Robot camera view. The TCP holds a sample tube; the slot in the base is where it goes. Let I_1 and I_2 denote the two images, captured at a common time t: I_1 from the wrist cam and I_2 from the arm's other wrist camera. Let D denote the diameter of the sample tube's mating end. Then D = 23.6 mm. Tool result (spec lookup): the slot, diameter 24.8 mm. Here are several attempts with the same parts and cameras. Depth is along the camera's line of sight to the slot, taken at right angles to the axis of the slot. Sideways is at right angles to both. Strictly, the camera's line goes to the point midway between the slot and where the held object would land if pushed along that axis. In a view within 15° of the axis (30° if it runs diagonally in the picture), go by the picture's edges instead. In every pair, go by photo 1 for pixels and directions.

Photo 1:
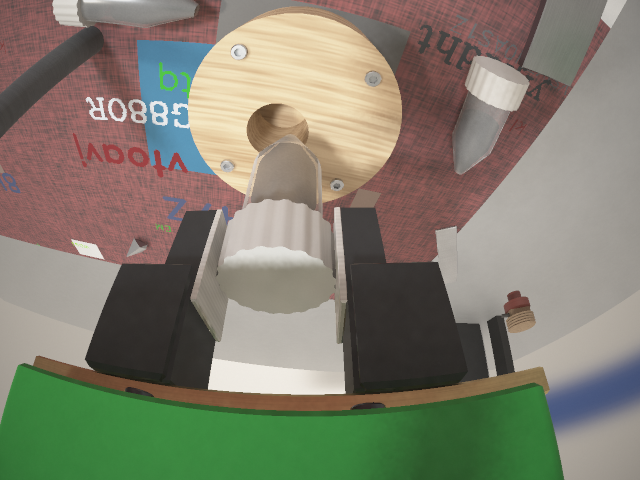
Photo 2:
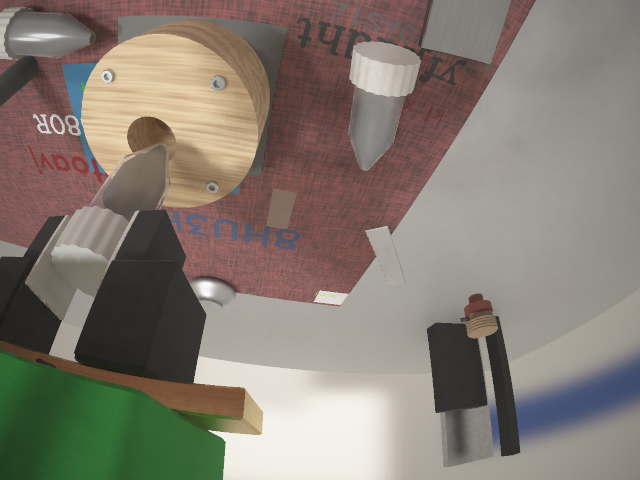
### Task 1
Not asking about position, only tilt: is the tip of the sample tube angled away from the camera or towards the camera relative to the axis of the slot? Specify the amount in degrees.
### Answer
towards, 2 deg
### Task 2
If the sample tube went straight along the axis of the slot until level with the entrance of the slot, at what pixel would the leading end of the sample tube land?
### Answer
x=290, y=138
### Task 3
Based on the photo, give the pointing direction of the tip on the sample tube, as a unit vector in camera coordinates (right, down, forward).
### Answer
[-0.02, -0.74, 0.67]
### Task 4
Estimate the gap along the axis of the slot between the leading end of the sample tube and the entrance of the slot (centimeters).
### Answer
0.14 cm

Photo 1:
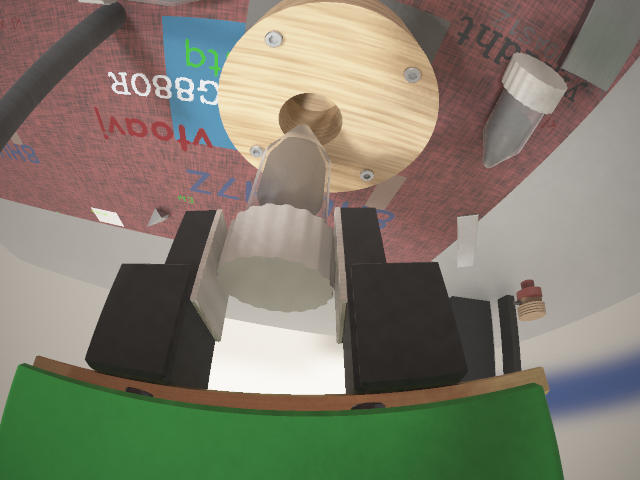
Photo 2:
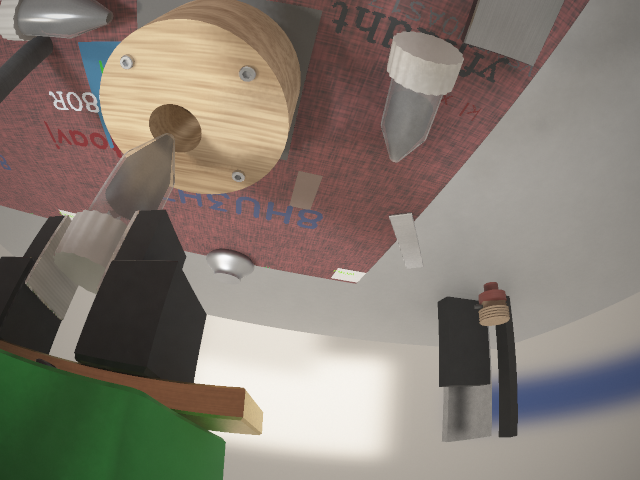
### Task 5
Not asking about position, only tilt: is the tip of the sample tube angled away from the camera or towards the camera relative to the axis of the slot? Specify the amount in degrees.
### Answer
towards, 1 deg
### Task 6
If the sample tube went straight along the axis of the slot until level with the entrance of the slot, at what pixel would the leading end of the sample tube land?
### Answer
x=303, y=126
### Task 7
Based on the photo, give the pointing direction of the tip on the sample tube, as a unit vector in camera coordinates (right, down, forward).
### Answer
[0.07, -0.80, 0.60]
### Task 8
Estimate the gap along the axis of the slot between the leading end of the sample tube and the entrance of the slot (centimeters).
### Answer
0.25 cm

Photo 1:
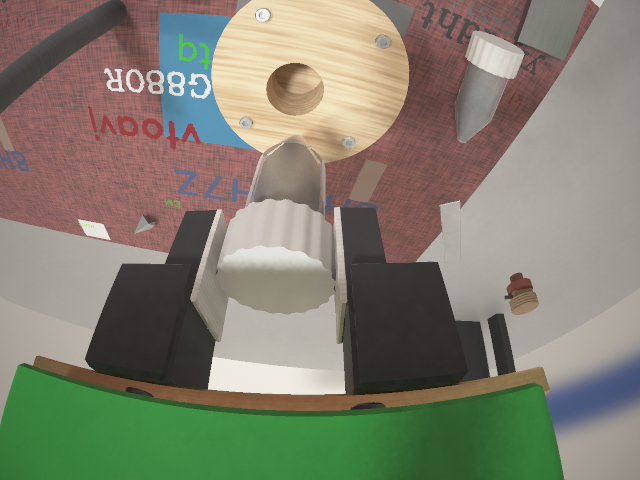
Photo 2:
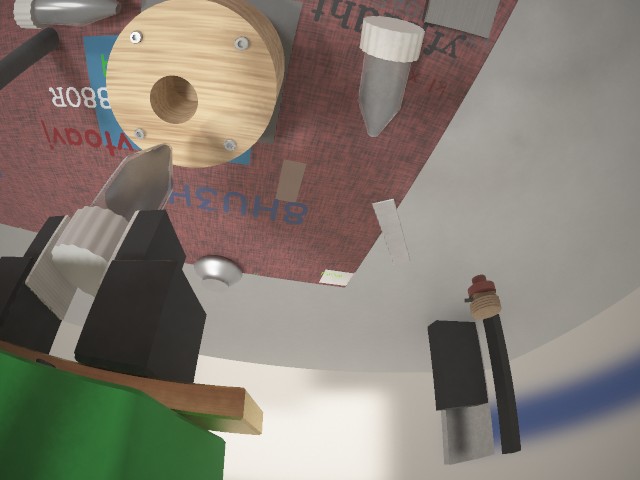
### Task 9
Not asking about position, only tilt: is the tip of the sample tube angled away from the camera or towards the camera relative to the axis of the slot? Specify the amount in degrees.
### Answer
towards, 2 deg
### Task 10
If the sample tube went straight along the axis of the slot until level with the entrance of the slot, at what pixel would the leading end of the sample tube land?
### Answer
x=298, y=119
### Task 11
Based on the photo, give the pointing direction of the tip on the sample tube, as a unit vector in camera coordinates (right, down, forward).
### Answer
[0.02, -0.74, 0.67]
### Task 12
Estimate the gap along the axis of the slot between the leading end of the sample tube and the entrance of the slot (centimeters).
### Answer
2.02 cm

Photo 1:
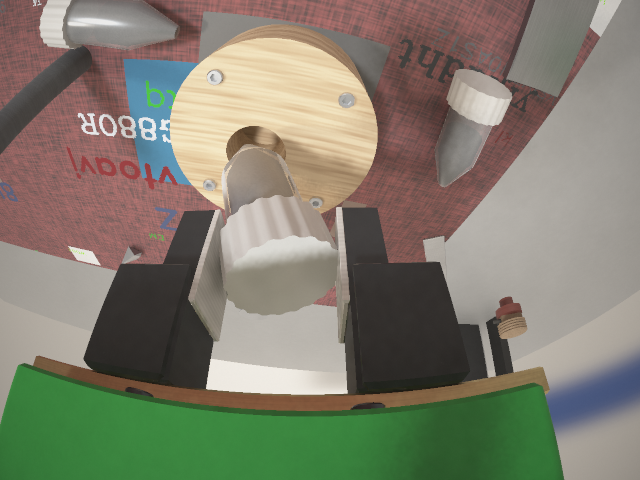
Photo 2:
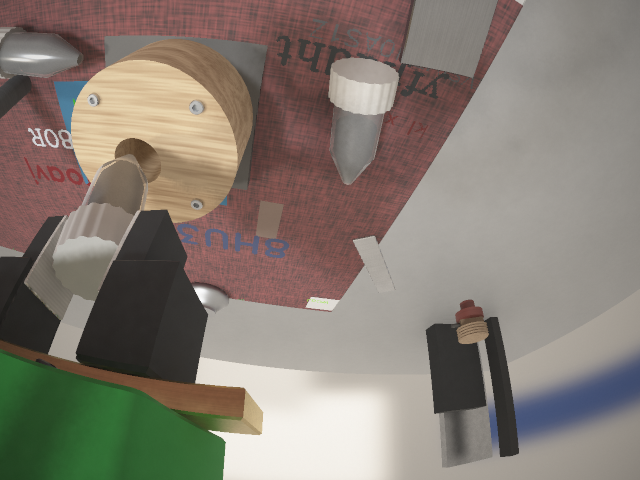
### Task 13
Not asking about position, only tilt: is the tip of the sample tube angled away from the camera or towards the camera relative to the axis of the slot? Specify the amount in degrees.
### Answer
away, 7 deg
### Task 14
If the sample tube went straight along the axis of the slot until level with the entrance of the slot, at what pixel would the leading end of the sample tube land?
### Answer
x=248, y=148
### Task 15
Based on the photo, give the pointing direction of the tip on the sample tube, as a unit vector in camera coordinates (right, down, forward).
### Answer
[-0.31, -0.67, 0.67]
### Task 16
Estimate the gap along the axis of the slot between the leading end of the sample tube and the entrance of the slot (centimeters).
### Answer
0.13 cm
